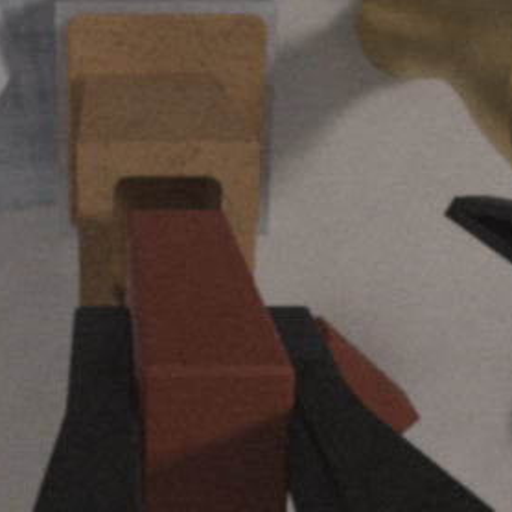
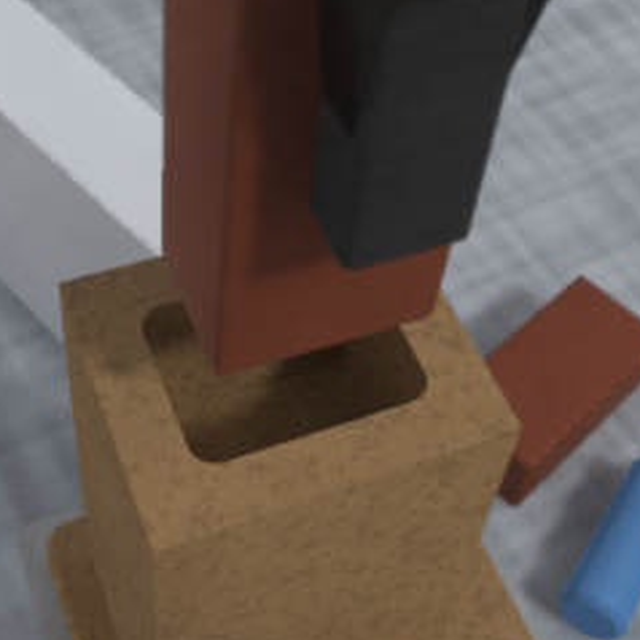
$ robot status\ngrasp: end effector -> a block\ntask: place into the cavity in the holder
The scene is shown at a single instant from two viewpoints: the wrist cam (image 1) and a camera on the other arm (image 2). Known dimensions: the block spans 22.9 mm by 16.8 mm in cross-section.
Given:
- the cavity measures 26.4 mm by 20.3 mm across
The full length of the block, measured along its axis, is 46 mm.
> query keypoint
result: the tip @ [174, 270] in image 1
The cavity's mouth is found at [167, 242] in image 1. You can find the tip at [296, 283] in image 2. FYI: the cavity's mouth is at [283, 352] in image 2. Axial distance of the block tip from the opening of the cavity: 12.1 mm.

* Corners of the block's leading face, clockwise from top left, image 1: [130, 212], [220, 212], [217, 327], [129, 327]
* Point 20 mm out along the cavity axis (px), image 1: [176, 296]
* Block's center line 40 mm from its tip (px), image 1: [207, 425]
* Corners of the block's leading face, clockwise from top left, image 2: [168, 251], [363, 202], [426, 314], [220, 374]
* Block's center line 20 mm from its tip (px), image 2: [315, 141]
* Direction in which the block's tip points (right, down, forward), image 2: [-0.09, 0.65, 0.75]
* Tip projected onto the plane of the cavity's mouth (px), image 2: [288, 354]
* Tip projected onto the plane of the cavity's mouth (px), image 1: [168, 240]
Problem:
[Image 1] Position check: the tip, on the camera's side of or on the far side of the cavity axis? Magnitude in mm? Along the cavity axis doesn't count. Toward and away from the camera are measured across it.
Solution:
Camera's side, 0.3 mm
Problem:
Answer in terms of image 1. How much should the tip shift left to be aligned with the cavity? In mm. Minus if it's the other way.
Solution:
0.4
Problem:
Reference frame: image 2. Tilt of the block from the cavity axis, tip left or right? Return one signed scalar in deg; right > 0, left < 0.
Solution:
-0.9
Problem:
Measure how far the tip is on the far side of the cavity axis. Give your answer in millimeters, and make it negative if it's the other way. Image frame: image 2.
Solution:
-0.1
